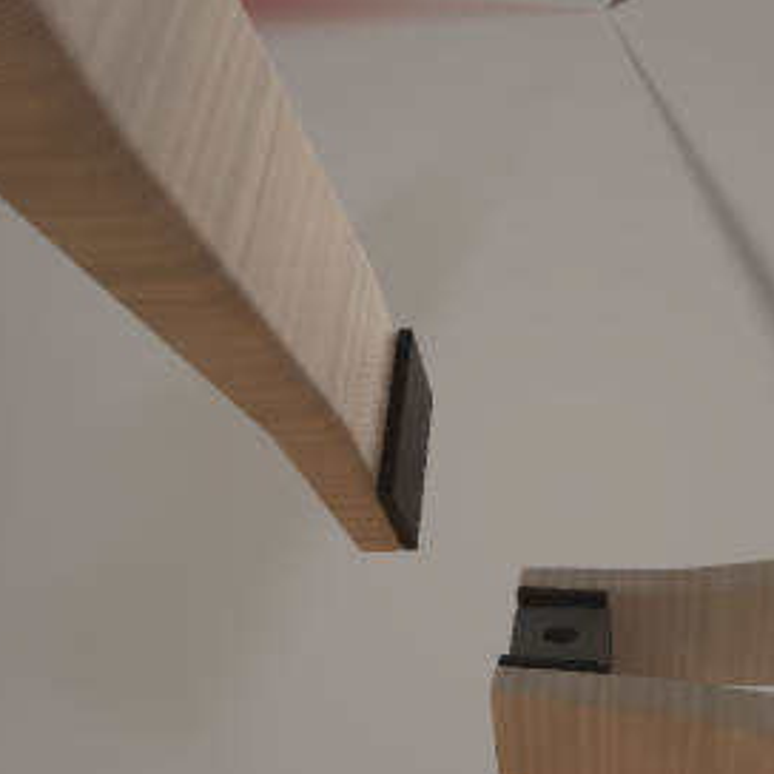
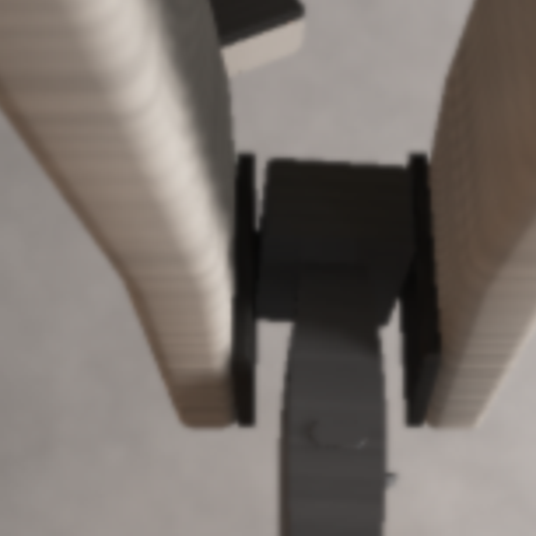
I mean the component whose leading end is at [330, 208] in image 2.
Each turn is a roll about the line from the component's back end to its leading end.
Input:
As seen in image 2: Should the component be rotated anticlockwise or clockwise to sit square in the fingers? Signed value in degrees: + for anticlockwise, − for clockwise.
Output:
5

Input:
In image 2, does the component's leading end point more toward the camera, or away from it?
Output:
away

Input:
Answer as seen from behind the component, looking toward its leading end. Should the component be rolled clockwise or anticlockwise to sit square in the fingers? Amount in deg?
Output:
5° anticlockwise
